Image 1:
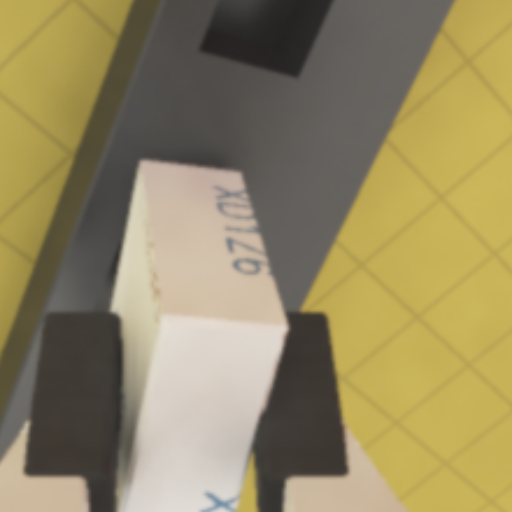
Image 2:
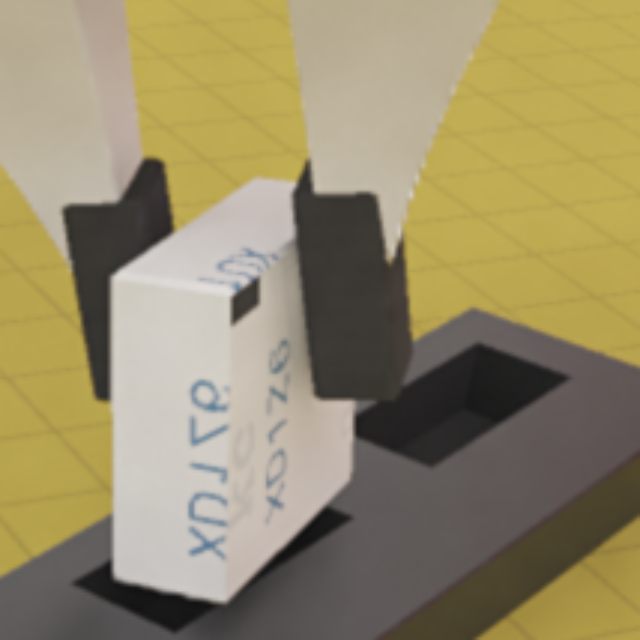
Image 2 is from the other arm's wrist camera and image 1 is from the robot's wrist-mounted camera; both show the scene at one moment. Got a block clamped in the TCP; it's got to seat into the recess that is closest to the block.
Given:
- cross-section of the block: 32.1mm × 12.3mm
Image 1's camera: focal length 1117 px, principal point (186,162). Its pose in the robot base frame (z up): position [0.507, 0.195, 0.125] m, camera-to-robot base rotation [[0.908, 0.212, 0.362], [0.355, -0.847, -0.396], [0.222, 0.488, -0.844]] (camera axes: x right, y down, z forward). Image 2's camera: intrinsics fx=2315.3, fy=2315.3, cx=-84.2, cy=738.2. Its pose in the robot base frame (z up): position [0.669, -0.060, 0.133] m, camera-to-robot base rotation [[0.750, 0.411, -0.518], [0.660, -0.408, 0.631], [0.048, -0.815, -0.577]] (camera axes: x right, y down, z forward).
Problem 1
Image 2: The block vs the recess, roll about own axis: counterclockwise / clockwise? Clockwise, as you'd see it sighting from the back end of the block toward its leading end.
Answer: Counterclockwise
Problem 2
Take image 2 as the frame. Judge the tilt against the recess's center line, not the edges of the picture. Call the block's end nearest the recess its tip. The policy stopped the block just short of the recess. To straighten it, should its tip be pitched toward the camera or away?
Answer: Its tip should be pitched away from the camera.
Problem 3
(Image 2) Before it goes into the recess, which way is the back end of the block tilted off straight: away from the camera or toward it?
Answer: The back end is tilted 4° away from the camera.
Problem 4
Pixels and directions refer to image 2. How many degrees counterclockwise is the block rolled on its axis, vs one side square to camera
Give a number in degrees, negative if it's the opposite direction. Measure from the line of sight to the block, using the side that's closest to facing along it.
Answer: -24
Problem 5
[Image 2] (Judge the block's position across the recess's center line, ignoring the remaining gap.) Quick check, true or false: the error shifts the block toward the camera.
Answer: False
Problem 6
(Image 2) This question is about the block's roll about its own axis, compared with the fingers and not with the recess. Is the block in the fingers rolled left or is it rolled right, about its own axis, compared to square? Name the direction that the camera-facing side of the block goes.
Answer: Left
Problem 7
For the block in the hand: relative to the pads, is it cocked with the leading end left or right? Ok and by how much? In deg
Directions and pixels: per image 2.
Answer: Left, 6°
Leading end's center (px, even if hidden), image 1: (165,275)
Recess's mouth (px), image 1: (153,287)
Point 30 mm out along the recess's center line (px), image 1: (209,452)
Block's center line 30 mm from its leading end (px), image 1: (190,434)
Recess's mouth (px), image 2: (216,549)
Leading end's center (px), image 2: (236,532)
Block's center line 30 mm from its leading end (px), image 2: (242,257)
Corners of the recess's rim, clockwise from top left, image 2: (69,583), (254,474), (355,517), (174,633)
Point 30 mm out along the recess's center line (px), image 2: (254,284)
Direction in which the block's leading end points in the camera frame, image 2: [0.05, 0.86, 0.51]
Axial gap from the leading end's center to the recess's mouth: 1.1 mm
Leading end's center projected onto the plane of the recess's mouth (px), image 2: (235,541)
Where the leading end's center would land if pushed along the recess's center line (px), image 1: (164,270)
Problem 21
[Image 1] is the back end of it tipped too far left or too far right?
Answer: left
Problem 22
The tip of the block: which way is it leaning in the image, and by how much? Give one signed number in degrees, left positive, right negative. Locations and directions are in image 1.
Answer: -6°
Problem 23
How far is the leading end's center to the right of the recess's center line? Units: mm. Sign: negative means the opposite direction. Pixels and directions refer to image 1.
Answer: 2.0
